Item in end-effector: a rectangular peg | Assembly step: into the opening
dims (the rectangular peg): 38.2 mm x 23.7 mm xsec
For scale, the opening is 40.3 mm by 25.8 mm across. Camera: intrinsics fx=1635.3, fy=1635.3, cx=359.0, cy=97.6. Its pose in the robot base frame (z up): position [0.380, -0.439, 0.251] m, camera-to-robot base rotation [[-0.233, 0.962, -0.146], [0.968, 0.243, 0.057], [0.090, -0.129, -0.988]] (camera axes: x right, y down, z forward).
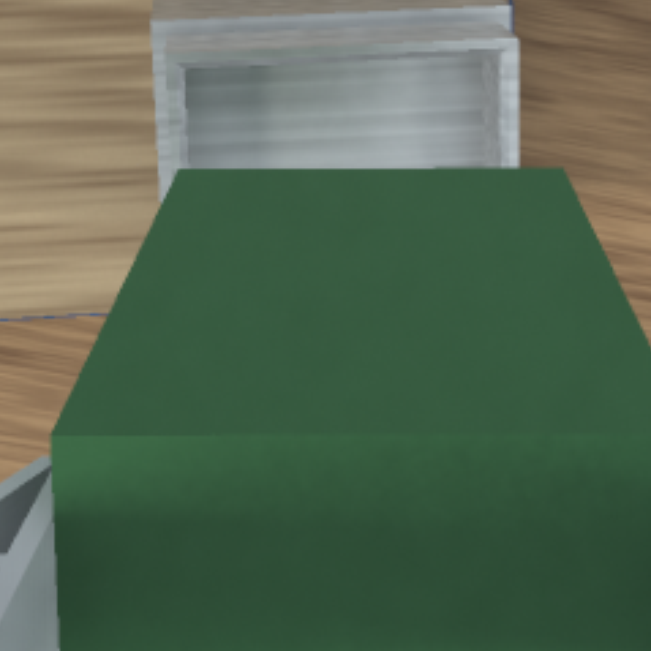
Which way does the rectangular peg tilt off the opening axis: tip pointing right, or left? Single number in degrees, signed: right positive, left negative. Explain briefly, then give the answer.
Tip at (371, 282)
50 mm back along its center line: (371, 498)
If it were straight, that would be at (449, 496)
The difference has a component of 77.2 px left
At about 13.99 px/mm, that's 77.2 / 13.99 = 5.5 mm
Its back end leans asin(5.5 / 50) = 6° that way, so its tip points right
Final answer: +6
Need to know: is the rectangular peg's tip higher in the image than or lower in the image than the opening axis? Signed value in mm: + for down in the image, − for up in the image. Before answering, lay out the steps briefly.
Tip at (371, 282), opening at (346, 162)
Gap along the axis ≈ 45.9 mm
Pushed straight in, it lands at (331, 173)
Its miss has a component of 11.3 px down in the image
Scale that way ≈ 7.59 px/mm
Offset = 11.3 / 7.59 = 1.5 mm
Final answer: +1.5
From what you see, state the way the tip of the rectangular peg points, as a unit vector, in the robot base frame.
[-0.33, 0.01, -0.94]
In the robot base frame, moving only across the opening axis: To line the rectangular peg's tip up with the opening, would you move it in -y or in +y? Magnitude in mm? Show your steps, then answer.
Move right ≈ 2.0 mm, along [-0.27, 0.96, -0.01]
Move down in the image ≈ -1.5 mm, along [0.91, 0.25, -0.32]
y: 2.0 × 0.96 + -1.5 × 0.25 = 1.5 mm
Final answer: 1.5 mm +y
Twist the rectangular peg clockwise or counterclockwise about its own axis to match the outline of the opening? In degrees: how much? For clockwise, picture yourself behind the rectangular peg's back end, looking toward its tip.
1° counterclockwise
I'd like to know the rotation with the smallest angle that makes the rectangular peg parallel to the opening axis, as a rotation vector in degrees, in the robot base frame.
[-6, -2, 2]
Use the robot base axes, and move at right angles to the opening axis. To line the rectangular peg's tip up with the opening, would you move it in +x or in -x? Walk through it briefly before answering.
Move right ≈ 2.0 mm, along [-0.27, 0.96, -0.01]
Move down in the image ≈ -1.5 mm, along [0.91, 0.25, -0.32]
x: 2.0 × -0.27 + -1.5 × 0.91 = -1.9 mm
Final answer: -x
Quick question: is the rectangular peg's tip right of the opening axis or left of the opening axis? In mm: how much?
2.0 mm left
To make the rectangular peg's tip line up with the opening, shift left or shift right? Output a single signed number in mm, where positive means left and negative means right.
-2.0
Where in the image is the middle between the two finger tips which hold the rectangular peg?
(371, 512)
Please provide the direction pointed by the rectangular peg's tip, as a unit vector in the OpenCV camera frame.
[0.01, -0.20, 0.98]
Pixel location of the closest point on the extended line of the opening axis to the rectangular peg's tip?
(391, 268)
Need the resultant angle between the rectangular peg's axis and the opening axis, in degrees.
6
